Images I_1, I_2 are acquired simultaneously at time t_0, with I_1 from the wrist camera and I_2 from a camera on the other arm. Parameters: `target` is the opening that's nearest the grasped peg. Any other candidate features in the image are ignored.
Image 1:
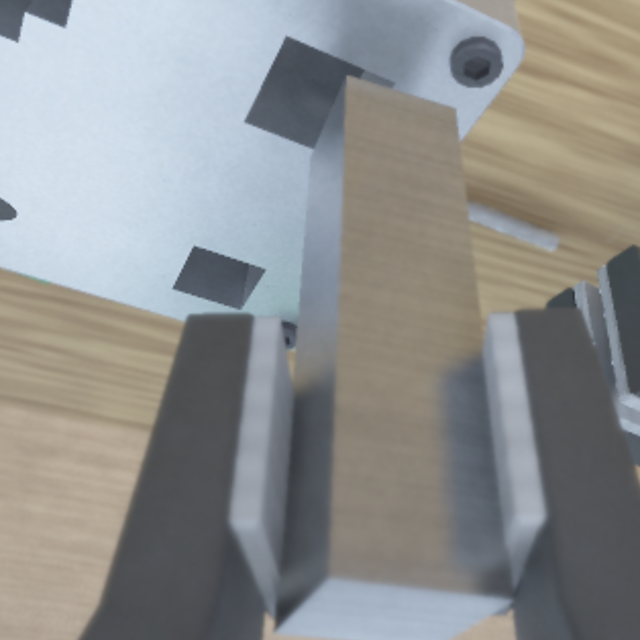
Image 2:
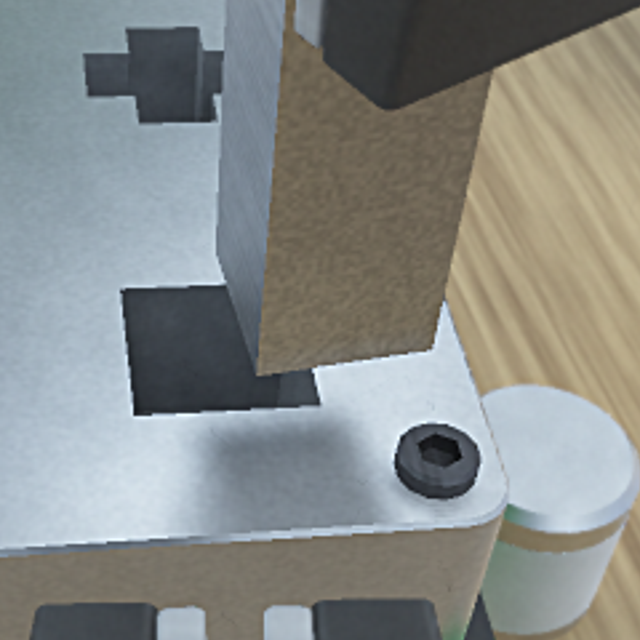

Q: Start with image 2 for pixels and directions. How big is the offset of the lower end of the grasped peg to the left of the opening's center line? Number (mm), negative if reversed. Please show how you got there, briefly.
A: Tip at [320, 299], opening at [217, 345]
Gap along the axis ≈ 9.9 mm
Pushed straight in, it lands at [307, 393]
Its miss has a component of 94.8 px to the right
Scale that way ≈ 12.41 px/mm
Offset = 94.8 / 12.41 = 7.6 mm
Answer: -7.6

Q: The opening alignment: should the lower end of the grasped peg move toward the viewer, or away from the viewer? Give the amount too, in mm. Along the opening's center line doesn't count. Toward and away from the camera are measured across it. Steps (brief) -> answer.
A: Image 2: tip at [320, 299], opening at [217, 345]
Image 1: tip at [380, 133], opening at [317, 103]
Let g be the gap along the axis, d the offset away from image 2's camera, and s the offset to the right in image 2
s ≈ 7.6 mm
In image 2 it looks 3.9 mm out along the axis: 0.72 g + 0.69 d - 0.03 s = 3.9
In image 1 it looks 2.6 mm out along the axis: 0.6 g - 0.41 d - 0.68 s = 2.6
Solving: g = 9.9 mm, d = -4.4 mm
Answer: 4.4 mm away

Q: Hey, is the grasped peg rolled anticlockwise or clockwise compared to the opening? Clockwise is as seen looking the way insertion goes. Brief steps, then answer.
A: Across its tip, its midline runs from [235, 311] to [404, 288]
Matched to the opening, that would run from [233, 305] to [407, 294]
So it's rolled about 6° anticlockwise
Answer: Anticlockwise

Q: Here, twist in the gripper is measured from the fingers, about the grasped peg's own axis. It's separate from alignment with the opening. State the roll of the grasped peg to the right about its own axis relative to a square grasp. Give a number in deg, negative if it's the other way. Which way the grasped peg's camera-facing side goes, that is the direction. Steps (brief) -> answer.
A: Across its tip, its midline runs from [235, 311] to [404, 288]
Square in the fingers, that would run from [249, 334] to [389, 267]
So it's rolled about 22° to the left
Answer: -22
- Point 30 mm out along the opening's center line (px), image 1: [296, 283]
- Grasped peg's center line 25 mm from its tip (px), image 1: [383, 310]
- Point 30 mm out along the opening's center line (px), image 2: [240, 16]
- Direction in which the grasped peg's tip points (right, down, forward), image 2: [-0.04, 0.65, 0.76]
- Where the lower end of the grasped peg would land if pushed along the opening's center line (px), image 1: [381, 83]

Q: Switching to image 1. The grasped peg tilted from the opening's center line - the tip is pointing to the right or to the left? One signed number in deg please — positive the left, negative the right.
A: 1
